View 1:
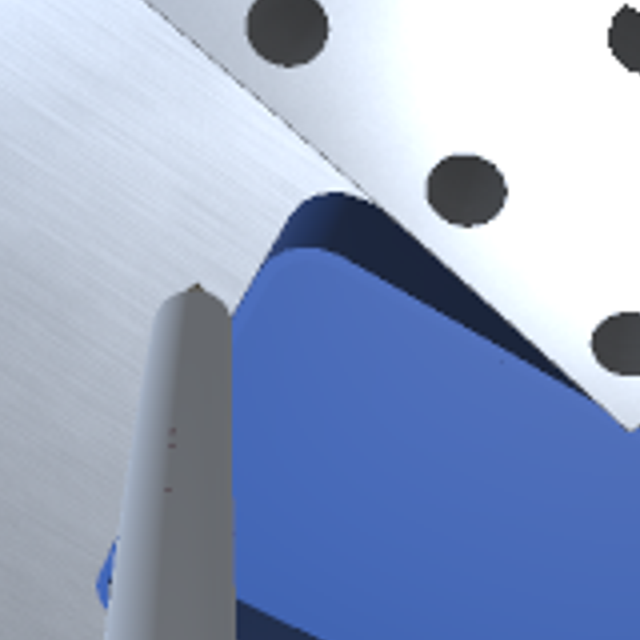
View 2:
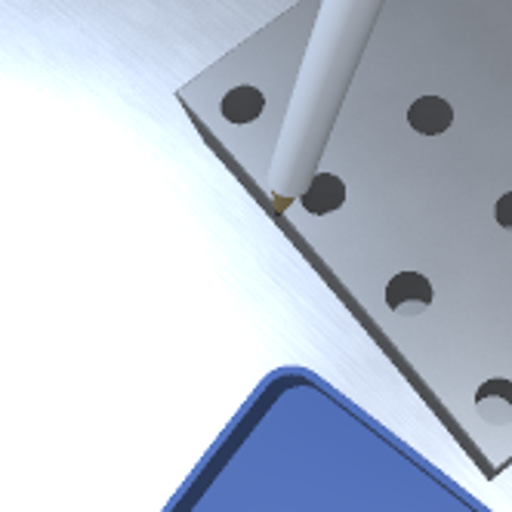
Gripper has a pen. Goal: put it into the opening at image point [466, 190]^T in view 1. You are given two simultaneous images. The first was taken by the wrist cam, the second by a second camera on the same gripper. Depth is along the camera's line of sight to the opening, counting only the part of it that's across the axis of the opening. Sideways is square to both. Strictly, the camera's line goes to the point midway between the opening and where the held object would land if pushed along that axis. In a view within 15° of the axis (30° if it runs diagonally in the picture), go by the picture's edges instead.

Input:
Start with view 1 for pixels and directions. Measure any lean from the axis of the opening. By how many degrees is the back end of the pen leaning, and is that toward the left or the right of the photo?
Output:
10°, toward the right.
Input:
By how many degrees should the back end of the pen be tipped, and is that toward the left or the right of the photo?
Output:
10°, toward the left.
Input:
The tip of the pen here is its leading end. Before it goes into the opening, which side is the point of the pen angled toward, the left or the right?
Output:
It's angled toward the left.
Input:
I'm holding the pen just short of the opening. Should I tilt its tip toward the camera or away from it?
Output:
Toward the camera.
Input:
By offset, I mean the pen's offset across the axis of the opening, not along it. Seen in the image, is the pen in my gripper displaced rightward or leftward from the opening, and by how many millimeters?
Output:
Leftward, 28.1 mm
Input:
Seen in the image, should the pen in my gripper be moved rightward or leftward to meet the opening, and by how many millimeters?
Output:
Rightward, 28.1 mm
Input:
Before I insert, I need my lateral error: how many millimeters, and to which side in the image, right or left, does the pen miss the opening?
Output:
28.1 mm, left
